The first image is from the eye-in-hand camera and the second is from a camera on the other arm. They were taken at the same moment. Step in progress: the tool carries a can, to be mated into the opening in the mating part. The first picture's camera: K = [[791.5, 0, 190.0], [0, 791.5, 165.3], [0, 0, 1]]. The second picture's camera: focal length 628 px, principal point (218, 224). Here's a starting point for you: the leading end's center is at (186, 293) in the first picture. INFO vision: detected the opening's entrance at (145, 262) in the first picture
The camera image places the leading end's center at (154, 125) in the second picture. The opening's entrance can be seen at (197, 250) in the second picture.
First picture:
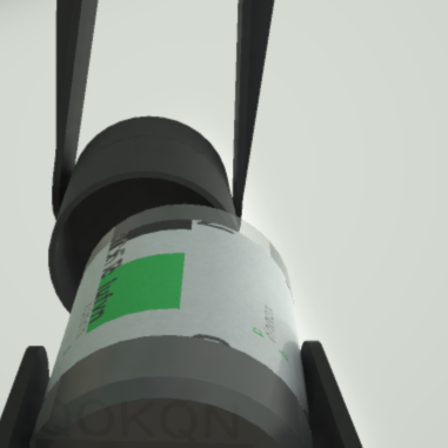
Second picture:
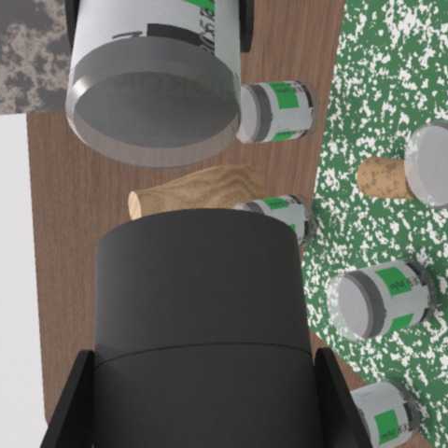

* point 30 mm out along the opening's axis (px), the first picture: (142, 325)
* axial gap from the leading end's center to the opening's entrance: 30.5 mm
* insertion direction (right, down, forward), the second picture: [0.07, 0.91, -0.40]
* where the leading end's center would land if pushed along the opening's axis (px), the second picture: (157, 239)
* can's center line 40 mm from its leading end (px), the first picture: (175, 427)
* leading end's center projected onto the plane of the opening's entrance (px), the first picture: (183, 233)
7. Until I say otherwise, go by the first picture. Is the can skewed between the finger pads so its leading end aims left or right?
right
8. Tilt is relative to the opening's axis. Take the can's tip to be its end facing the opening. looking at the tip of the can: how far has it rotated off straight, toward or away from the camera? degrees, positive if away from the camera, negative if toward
-4°
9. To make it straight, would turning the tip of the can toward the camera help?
No
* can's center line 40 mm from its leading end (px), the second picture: (160, 9)
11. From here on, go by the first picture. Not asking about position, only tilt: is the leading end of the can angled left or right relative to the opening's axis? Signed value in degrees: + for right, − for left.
+4
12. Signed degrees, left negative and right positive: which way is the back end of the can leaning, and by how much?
-4°
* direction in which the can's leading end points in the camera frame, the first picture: [0.04, -0.40, 0.92]
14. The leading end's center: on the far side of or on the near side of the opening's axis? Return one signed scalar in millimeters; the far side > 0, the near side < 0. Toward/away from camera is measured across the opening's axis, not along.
-8.0
